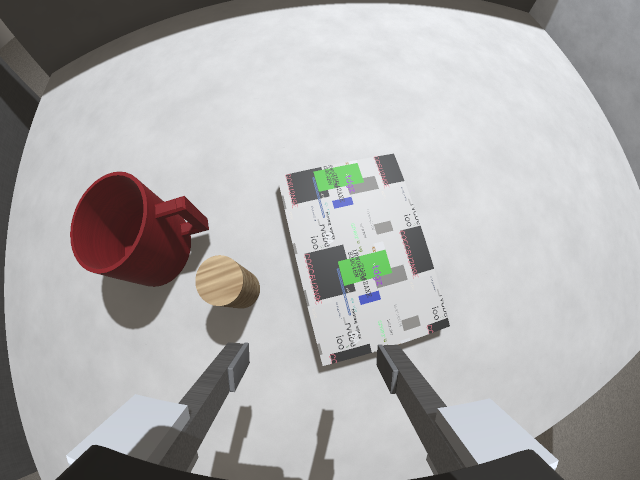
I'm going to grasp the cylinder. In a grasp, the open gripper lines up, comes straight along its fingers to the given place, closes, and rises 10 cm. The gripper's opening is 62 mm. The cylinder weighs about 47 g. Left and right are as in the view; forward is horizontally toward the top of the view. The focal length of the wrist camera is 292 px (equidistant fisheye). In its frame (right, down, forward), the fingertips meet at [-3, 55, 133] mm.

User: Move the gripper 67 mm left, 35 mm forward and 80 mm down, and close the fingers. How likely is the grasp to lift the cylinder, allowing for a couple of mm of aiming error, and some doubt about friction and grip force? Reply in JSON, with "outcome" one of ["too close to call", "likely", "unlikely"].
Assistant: {"outcome": "likely"}

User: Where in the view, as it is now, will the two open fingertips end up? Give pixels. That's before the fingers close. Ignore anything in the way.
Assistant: [192, 291] and [266, 295]

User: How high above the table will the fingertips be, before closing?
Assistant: 55 mm
